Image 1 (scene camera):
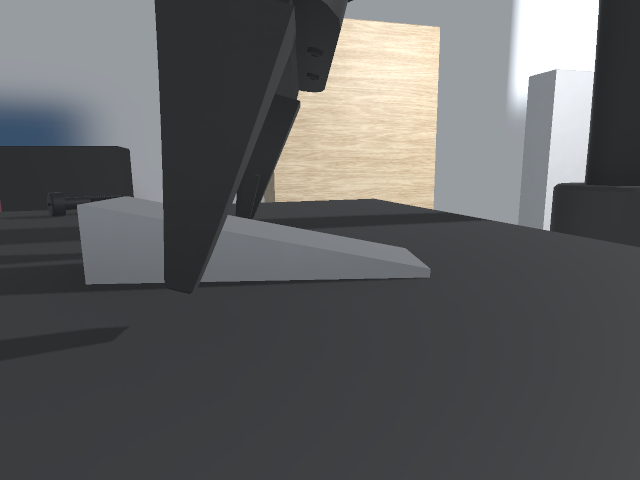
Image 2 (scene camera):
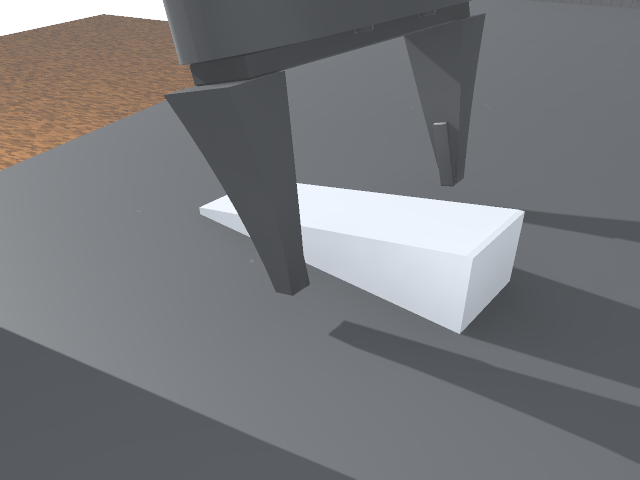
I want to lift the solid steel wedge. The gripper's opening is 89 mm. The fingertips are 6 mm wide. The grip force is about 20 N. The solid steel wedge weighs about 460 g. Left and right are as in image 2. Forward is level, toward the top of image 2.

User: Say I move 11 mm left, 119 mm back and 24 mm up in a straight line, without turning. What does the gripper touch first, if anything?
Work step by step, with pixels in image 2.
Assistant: Path of the gripper's tip: (385, 227) to (401, 475)
Height above the table: 9 mm to 34 mm
After 42 mm, a finger hits the solid steel wedge at (453, 202).
Answer: The solid steel wedge
